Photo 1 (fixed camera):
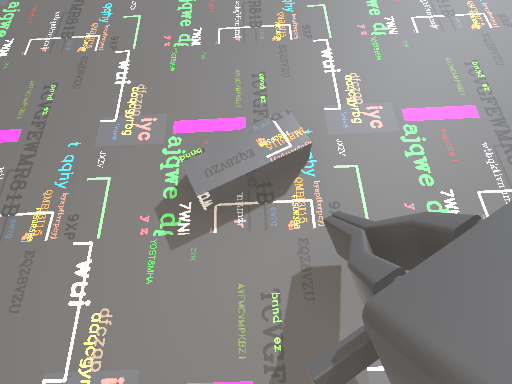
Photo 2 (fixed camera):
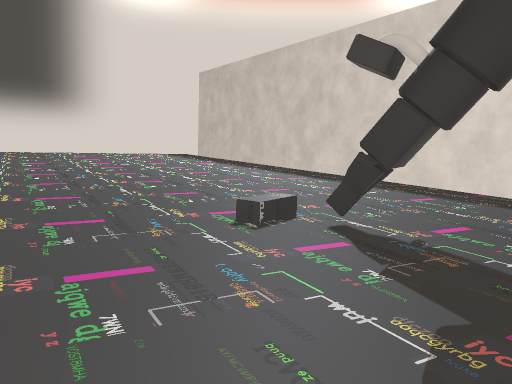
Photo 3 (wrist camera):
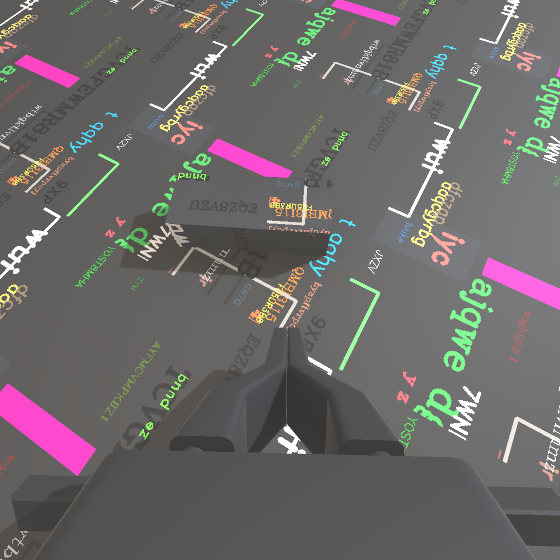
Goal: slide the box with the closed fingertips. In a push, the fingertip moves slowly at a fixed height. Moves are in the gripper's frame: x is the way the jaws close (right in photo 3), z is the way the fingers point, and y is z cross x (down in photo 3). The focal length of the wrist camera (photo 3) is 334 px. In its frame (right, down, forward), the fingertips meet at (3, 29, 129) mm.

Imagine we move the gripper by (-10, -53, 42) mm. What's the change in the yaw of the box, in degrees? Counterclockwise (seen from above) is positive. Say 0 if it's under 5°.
22

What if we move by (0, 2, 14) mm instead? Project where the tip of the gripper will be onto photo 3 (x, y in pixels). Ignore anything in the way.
(287, 343)

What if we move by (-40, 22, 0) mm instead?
(189, 401)

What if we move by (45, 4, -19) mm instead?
(421, 394)
